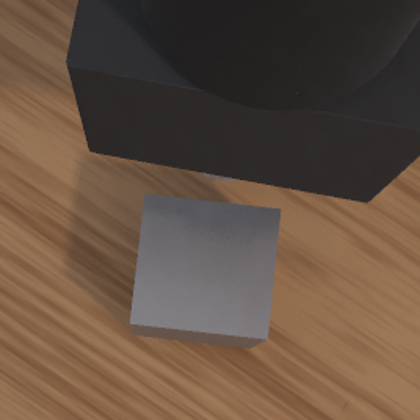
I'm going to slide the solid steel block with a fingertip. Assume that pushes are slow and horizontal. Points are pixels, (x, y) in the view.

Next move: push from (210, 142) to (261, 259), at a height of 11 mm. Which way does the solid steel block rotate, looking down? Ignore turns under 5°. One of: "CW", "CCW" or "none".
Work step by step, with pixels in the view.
In the view, it goes mostly down.
The center of mass is at (201, 277). Projected to the push's height, it's at (199, 282).
The push's line passes right of the center of mass.
Pushing down, right of the center of mass, turns it clockwise.
Answer: CW
